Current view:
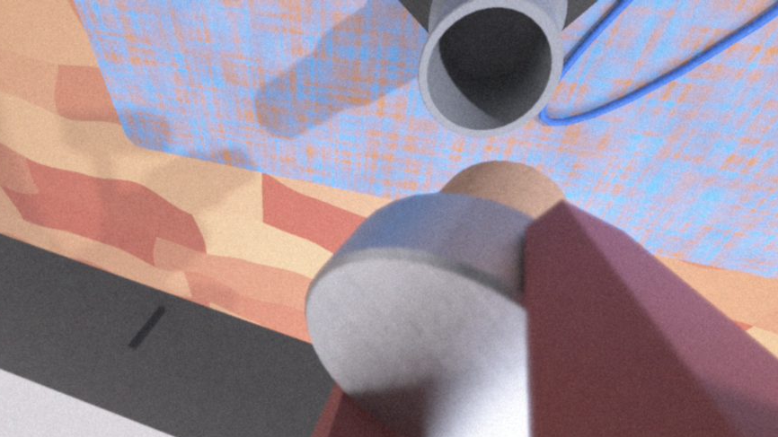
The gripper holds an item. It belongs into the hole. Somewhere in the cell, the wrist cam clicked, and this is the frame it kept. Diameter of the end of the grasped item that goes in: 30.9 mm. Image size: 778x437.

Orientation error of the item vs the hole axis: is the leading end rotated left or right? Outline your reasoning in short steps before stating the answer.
Leading end at (499, 220)
30 mm back along its center line: (455, 314)
If it were straight, that would be at (494, 332)
The difference has a component of 40.2 px left
At about 6.44 px/mm, that's 40.2 / 6.44 = 6.2 mm
Its tail end leans asin(6.2 / 30) = 12° that way, so its leading end points right
Answer: right
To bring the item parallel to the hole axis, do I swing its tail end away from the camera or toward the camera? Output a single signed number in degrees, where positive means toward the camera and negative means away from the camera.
-5
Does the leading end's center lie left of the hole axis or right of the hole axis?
right
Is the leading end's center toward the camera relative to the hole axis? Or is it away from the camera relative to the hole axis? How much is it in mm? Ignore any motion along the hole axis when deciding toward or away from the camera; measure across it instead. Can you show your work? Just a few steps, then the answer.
Leading end at (499, 220), hole at (486, 74)
Gap along the axis ≈ 43.7 mm
Pushed straight in, it lands at (504, 127)
Its miss has a component of 53.8 px away from the camera
Scale that way ≈ 3.59 px/mm
Offset = 53.8 / 3.59 = 15.0 mm
Answer: away, 15.0 mm
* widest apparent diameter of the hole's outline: 132 px
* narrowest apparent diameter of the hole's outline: 115 px
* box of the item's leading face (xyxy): [438, 160, 572, 271]
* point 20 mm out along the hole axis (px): (481, 105)
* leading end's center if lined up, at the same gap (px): (474, 156)
